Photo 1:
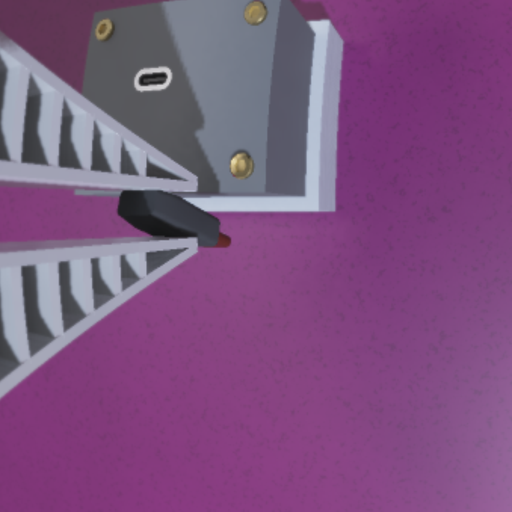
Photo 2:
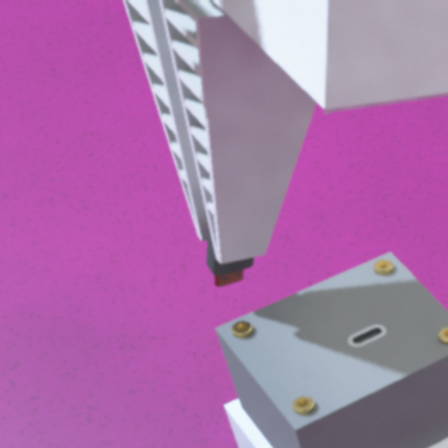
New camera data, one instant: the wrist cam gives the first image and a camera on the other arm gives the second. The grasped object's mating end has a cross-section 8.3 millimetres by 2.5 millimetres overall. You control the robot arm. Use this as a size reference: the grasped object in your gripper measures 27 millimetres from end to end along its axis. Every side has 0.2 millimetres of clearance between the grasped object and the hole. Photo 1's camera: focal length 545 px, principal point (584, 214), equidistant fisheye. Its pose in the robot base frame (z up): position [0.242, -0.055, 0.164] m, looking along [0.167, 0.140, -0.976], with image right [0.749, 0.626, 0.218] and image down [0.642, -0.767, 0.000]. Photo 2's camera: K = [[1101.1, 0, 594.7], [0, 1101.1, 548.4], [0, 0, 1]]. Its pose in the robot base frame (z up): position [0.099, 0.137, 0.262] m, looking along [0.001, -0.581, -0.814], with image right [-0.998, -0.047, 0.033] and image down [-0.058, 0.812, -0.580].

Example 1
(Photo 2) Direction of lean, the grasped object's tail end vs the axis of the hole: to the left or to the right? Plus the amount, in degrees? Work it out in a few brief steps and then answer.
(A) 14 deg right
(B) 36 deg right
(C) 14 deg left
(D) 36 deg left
Leading end at (228, 281)
10 mm back along its center line: (230, 257)
If it were straight, that would be at (219, 252)
The difference has a component of 9.4 px to the right
At about 3.87 px/mm, that's 9.4 / 3.87 = 2.4 mm
Its tail end leans asin(2.4 / 10) = 14° that way, so its leading end points to the left
Answer: A
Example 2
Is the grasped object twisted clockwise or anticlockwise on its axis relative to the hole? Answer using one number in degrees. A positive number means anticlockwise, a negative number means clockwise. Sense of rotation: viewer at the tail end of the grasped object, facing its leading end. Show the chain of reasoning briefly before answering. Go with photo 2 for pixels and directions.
Across its leading end, its midline runs from (214, 285) to (242, 277)
Matched to the hole, that would run from (214, 285) to (242, 277)
So it's rolled about 0°
Answer: 0
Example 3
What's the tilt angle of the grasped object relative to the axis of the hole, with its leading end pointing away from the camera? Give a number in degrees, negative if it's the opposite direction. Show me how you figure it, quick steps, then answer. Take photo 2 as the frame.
Leading end at (228, 281)
10 mm back along its center line: (230, 257)
If it were straight, that would be at (219, 252)
The difference has a component of 5.4 px nearer to the camera
At about 2.42 px/mm, that's 5.4 / 2.42 = 2.2 mm
Its tail end leans asin(2.2 / 10) = 13° that way, so its leading end points further from the camera
Answer: 13
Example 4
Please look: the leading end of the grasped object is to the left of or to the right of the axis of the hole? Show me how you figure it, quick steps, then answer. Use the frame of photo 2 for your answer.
Leading end at (228, 281), hole at (367, 335)
Gap along the axis ≈ 3.9 mm
Pushed straight in, it lands at (232, 292)
Its miss has a component of 120.9 px to the left
Scale that way ≈ 3.73 px/mm
Offset = 120.9 / 3.73 = 32.4 mm
Answer: left
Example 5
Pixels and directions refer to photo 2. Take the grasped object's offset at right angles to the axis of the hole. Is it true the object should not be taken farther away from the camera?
Yes
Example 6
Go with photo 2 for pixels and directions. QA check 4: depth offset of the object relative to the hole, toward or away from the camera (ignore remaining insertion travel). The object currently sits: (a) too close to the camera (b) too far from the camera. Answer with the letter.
b
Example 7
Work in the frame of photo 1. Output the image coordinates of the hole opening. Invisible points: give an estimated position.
(152, 79)
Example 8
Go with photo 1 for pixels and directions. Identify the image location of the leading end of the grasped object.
(216, 242)
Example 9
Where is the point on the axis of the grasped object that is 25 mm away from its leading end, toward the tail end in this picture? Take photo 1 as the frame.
(142, 205)
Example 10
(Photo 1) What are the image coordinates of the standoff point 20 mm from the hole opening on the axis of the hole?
(105, 57)
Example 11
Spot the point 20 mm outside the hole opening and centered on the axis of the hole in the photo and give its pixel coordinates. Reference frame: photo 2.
(356, 278)
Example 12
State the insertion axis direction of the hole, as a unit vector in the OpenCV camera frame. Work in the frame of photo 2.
[-0.03, 0.58, 0.81]
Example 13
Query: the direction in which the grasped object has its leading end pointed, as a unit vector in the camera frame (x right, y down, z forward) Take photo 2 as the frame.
[-0.33, 0.43, 0.84]
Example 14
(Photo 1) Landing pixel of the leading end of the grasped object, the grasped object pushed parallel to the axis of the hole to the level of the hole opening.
(223, 241)
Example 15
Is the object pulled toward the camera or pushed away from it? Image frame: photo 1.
pulled
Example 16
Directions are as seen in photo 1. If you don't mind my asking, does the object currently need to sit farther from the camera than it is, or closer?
farther
